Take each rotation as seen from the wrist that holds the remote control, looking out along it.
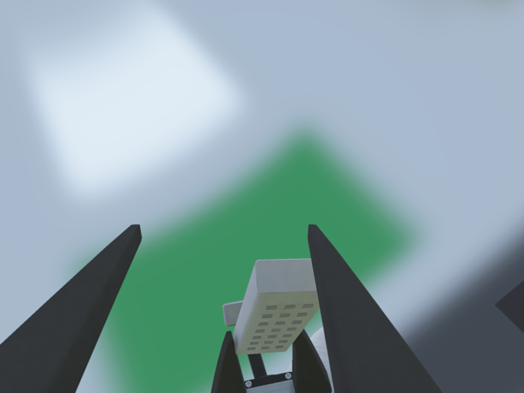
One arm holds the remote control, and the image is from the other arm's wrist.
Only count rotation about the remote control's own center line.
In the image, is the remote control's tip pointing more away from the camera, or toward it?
Toward
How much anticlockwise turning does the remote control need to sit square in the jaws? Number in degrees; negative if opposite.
-5
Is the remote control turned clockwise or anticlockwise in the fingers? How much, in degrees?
5° anticlockwise
